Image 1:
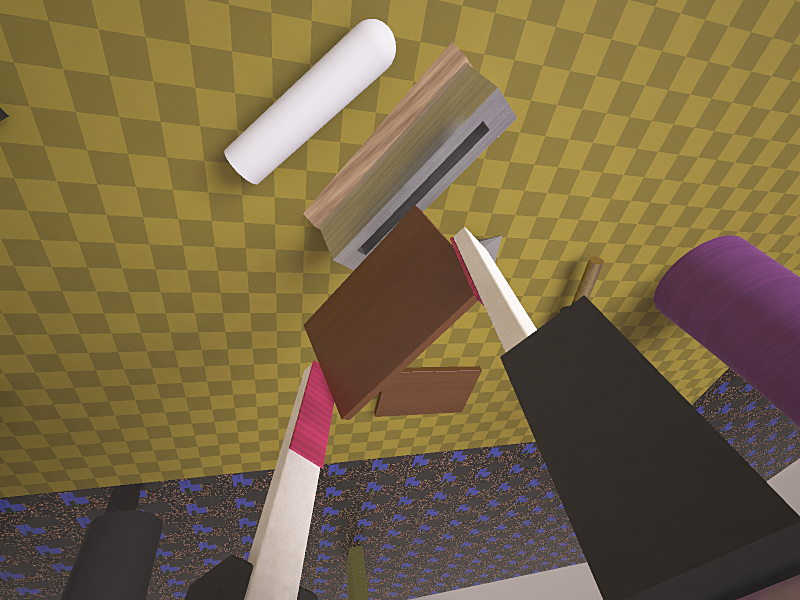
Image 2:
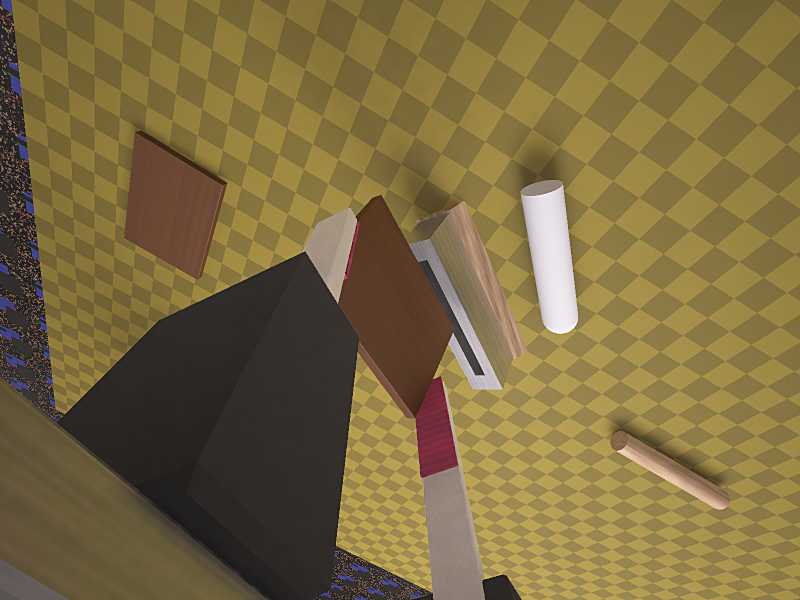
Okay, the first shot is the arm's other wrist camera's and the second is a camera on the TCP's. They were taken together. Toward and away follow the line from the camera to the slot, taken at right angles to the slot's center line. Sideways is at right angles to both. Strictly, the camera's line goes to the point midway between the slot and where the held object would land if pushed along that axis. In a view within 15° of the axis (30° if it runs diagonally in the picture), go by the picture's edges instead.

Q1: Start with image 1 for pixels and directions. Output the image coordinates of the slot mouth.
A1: (419, 193)
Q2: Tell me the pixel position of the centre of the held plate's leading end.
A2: (359, 269)
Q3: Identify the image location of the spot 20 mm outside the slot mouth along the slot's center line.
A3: (442, 225)
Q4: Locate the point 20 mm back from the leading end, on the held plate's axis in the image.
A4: (380, 304)
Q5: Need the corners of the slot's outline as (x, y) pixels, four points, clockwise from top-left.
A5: (483, 120), (489, 129), (365, 255), (356, 250)
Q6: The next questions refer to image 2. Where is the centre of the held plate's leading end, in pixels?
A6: (417, 269)
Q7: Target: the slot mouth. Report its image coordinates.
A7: (453, 322)
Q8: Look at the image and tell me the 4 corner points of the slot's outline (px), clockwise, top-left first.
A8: (416, 262), (427, 259), (485, 375), (475, 375)
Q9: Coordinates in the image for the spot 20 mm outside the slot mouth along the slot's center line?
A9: (437, 353)
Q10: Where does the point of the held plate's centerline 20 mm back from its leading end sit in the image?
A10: (397, 303)
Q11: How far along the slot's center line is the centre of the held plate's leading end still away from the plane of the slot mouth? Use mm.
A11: 10 mm
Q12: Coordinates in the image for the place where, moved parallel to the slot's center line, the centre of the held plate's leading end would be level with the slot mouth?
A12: (427, 255)
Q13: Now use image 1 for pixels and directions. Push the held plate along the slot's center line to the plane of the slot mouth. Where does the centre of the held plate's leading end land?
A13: (351, 252)
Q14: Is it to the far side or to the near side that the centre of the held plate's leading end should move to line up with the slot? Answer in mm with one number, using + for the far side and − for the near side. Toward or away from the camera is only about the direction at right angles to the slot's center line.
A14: -8
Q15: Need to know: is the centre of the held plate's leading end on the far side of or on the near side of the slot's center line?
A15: Far side
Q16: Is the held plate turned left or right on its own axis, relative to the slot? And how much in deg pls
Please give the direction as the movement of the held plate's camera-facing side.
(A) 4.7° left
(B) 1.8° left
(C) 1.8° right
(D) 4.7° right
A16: C
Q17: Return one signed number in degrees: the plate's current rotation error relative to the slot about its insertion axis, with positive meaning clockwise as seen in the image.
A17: 1.8
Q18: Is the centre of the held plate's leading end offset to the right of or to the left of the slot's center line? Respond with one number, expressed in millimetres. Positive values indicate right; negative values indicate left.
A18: -35
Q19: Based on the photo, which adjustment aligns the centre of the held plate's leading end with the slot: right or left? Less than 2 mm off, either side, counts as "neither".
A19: Right
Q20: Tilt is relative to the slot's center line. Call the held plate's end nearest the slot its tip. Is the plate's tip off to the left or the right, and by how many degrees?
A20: The left, 4.4°
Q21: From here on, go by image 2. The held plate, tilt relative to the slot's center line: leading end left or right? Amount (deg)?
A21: Left, 3.2°
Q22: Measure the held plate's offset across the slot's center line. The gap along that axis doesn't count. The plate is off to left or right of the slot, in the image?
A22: Left
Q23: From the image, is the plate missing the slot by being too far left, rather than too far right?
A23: Yes
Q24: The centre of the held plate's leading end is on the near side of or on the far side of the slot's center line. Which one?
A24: Near side
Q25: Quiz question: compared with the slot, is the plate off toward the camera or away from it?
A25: Toward it
